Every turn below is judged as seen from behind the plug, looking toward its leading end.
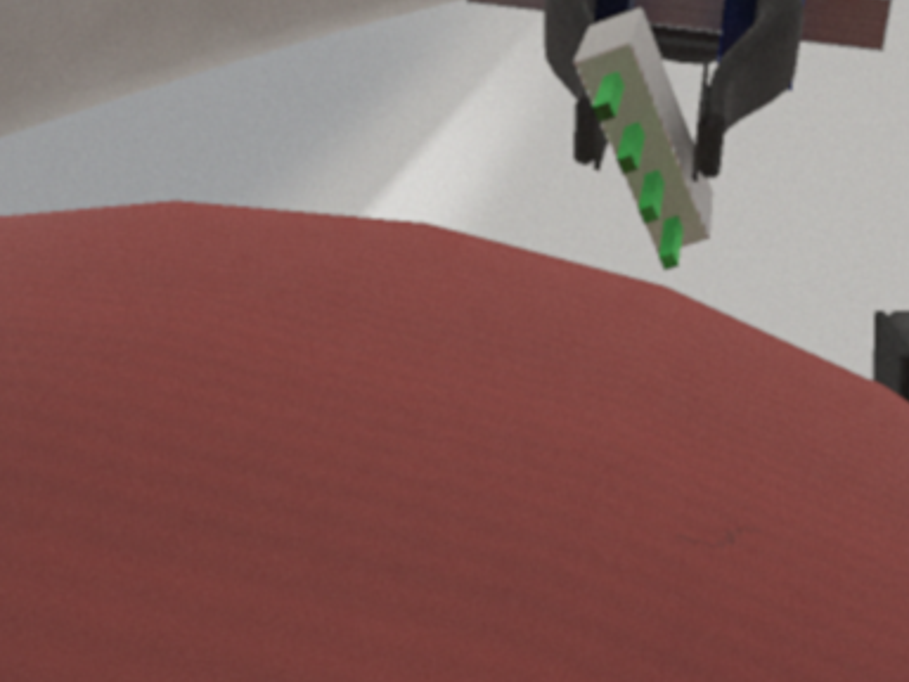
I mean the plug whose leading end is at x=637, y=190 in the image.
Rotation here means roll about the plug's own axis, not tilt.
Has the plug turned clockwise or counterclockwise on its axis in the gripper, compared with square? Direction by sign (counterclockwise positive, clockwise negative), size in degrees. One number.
-26
